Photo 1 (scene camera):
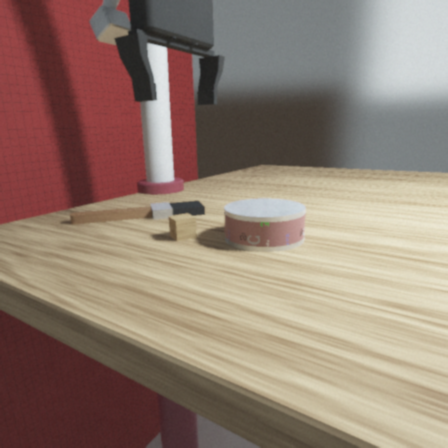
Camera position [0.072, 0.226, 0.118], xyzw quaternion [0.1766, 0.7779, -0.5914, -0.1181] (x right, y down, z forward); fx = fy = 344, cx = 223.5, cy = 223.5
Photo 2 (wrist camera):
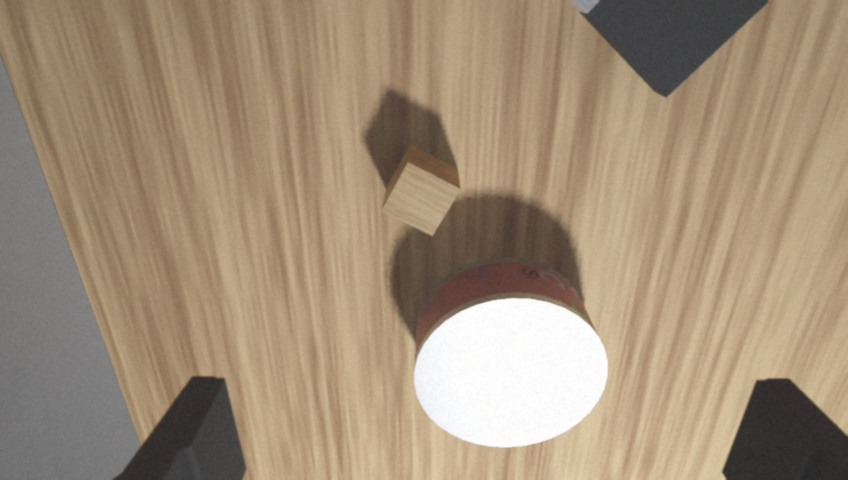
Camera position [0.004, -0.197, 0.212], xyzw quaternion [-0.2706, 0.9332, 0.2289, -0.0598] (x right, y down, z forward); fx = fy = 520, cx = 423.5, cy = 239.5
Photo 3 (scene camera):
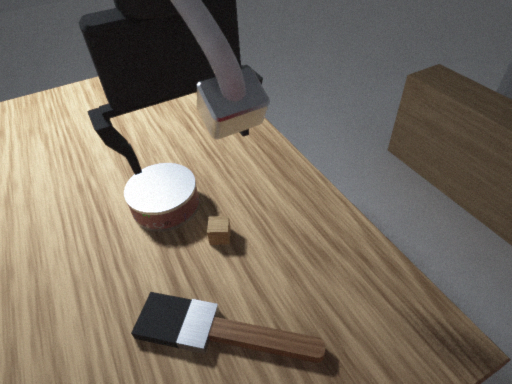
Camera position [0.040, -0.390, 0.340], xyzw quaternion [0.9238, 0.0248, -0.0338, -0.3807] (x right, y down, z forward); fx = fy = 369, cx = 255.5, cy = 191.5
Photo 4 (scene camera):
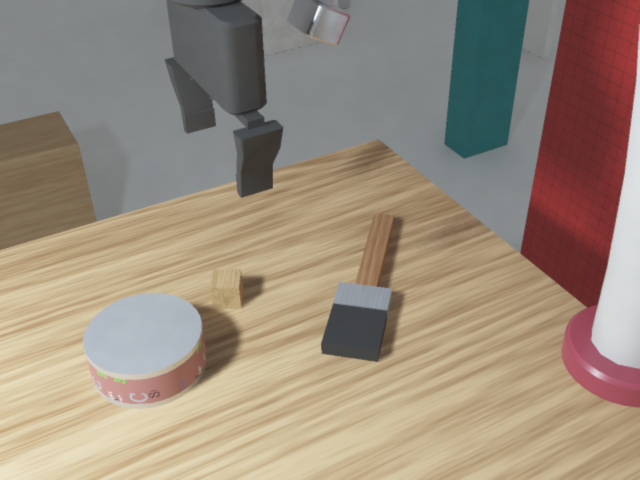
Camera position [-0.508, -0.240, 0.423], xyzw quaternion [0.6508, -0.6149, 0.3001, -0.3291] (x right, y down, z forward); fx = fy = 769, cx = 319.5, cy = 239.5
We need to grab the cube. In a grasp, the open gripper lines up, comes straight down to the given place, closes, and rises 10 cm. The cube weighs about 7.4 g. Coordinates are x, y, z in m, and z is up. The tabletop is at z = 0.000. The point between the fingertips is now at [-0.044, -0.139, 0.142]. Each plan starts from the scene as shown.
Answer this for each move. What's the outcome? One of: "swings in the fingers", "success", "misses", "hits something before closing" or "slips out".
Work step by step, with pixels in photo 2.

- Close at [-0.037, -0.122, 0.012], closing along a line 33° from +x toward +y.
Open fingertips: [308, 202] and [529, 201]
Their height above the table: 0.012 m
Way in: clear.
The fingers overlap it by 0.011 m from their tips.
Width at the pads: 0.030 m
Once gripped, the pads press on it head-on.
Weight: about 7.4 g
Center of mass: [421, 189], 0.004 m horizontally from the middle of where it's gripped
The pads can hold that.
Answer: success

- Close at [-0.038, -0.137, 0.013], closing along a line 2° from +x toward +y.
Open fingertips: [337, 119] and [533, 227]
Their height above the table: 0.013 m
Way in: clear.
The fingers overlap it by 0.010 m from their tips.
Width at the pads: 0.022 m
Once gripped, the pads press on it head-on.
Weight: about 7.4 g
Center of mass: [421, 189], 0.007 m horizontally from the middle of where it's gripped
The pads can hold that.
Answer: success
